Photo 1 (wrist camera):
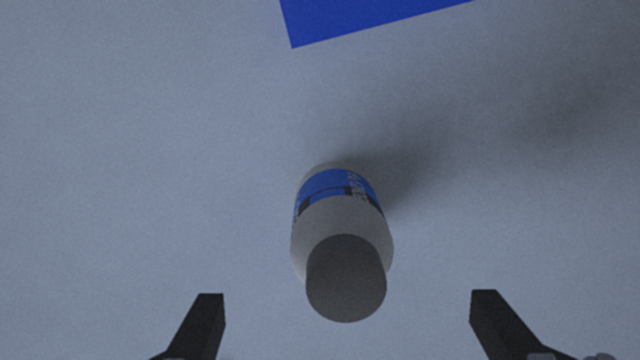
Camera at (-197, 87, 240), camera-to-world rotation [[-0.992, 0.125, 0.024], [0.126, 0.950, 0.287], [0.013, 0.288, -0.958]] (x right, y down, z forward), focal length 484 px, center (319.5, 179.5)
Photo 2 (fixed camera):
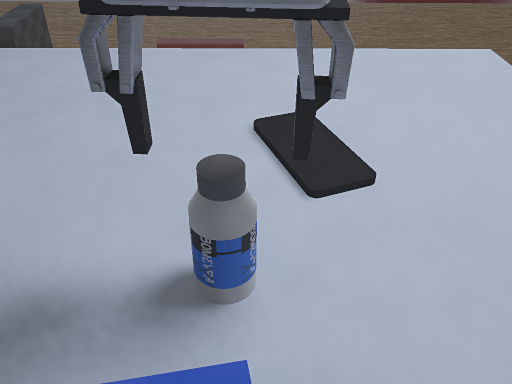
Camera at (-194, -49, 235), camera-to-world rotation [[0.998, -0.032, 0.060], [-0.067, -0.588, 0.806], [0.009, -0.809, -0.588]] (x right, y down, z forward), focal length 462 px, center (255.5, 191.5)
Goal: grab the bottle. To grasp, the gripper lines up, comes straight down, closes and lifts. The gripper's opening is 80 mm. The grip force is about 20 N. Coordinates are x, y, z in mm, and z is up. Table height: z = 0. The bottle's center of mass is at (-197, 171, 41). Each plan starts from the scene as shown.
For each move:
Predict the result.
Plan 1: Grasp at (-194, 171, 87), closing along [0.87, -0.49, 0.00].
It's held firmly, and lifts cleanly.
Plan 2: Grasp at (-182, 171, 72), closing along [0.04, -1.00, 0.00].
It slips out of the fingers as they lift.
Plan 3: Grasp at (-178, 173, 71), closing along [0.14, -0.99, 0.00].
It slips out as the fingers close.
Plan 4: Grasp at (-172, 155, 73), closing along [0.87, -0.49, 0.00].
A finger hits the bottle on the way in.
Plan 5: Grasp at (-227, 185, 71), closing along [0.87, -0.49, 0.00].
A finger hits the bottle on the way in.
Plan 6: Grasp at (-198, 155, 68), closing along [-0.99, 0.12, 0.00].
It slips out of the fingers as they lift.
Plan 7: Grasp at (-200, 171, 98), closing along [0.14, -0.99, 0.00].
The fingers miss it, and close on air.
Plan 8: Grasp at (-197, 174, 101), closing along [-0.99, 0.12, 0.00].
The fingers miss it, and close on air.
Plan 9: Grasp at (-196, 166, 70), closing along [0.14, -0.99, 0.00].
It's held firmly, and lifts cleanly.
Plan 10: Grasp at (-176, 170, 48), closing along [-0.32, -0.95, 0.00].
It slips out as the fingers close.
